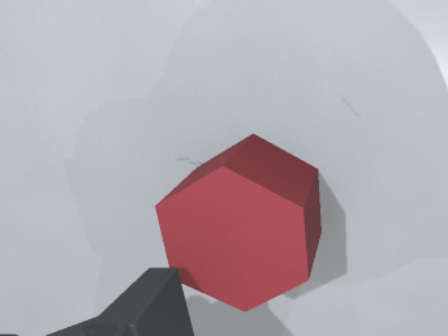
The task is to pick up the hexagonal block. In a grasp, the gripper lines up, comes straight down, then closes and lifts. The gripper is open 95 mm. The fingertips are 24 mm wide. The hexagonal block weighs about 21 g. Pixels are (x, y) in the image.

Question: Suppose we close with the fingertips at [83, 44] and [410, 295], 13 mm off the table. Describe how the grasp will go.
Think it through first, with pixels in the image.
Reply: Way in: clear.
The fingers overlap it by 13 mm from their tips.
Width at the pads: 34 mm
Once gripped, the pads press on it about 10° from head-on.
Weight: about 21 g
Center of mass: [249, 220], 9 mm horizontally from the middle of where it's gripped
The pads can hold that.
Answer: It's held firmly, and lifts cleanly.
